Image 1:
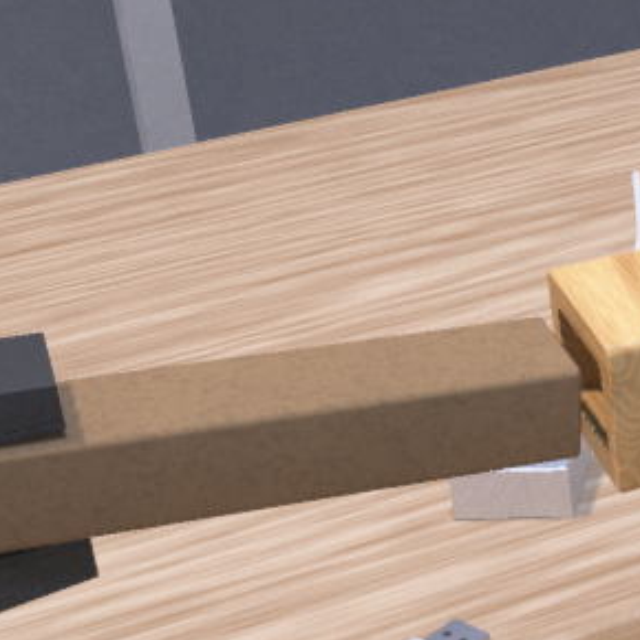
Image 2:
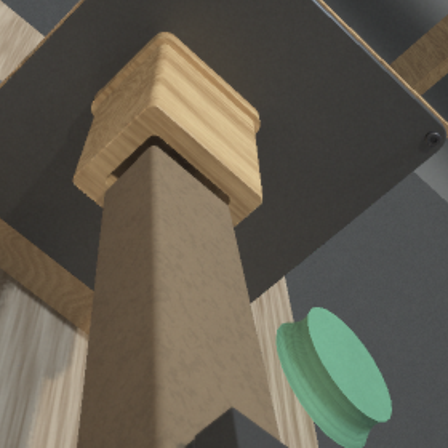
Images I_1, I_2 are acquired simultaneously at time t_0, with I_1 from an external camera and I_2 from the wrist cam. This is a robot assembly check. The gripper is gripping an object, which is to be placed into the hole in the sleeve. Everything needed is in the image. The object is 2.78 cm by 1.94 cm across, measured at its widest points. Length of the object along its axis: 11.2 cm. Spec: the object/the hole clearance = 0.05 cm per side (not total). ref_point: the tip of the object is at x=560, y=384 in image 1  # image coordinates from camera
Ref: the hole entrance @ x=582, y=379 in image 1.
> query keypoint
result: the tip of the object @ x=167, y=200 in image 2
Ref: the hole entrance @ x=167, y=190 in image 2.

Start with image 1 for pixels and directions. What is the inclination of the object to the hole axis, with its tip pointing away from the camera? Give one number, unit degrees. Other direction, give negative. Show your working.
If it were straight, the object would be seen about 78° from end-on
It's seen about 75° from end-on
Its tail end leans 78 - 75 = 3° toward the camera, so its tip points away from the camera
So: 3
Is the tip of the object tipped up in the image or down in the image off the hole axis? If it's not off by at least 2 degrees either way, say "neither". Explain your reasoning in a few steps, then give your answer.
Tip at x=560, y=384
50 mm back along its center line: x=307, y=422
If it were straight, that would be at x=309, y=447
The difference has a component of 24.2 px up in the image
At about 5.26 px/mm, that's 24.2 / 5.26 = 4.6 mm
Its tail end leans asin(4.6 / 50) = 5° that way, so its tip points down in the image
So: down
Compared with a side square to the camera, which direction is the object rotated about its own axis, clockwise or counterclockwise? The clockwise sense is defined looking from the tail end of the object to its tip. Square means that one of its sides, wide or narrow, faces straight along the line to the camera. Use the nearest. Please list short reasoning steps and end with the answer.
Across its tip, its midline runs from x=560, y=425 to x=561, y=344
Square to the camera, that would run from x=566, y=429 to x=555, y=340
So it's rolled about 27° clockwise
So: clockwise
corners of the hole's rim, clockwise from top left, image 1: x=557, y=305, x=599, y=364, x=609, y=456, x=567, y=392
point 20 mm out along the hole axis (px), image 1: x=485, y=403
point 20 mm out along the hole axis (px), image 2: x=163, y=236
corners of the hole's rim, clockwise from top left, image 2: x=101, y=181, x=154, y=132, x=233, y=200, x=180, y=246
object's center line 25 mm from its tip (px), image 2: x=170, y=255
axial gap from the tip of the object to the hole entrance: 4.6 mm
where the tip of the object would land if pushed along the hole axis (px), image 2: x=168, y=191
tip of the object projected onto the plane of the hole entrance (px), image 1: x=583, y=379
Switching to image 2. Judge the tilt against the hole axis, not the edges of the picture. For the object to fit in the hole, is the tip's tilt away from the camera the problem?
Yes
